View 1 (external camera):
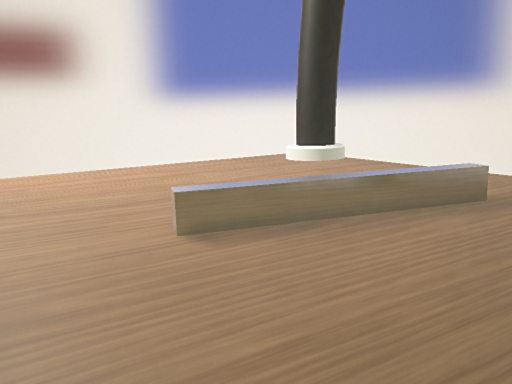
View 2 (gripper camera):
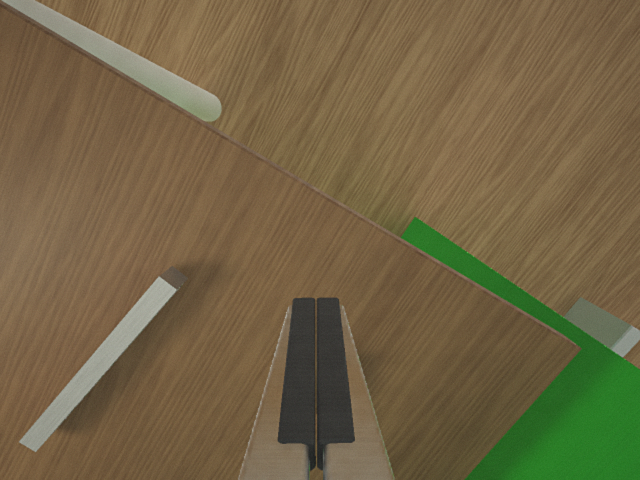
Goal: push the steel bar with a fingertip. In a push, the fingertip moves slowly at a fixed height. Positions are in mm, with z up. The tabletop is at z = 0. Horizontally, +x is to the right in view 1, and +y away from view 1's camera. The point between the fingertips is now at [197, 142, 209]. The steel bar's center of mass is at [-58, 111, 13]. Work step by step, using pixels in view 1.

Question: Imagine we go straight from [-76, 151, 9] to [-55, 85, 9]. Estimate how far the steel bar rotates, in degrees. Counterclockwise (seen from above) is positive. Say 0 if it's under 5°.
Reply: Center of mass: [343, 194]
Path: [310, 190] to [356, 208]
Looking along the push, its line passes 5 mm right of the center of mass.
Pushing on the right turns it counterclockwise.
Answer: 19
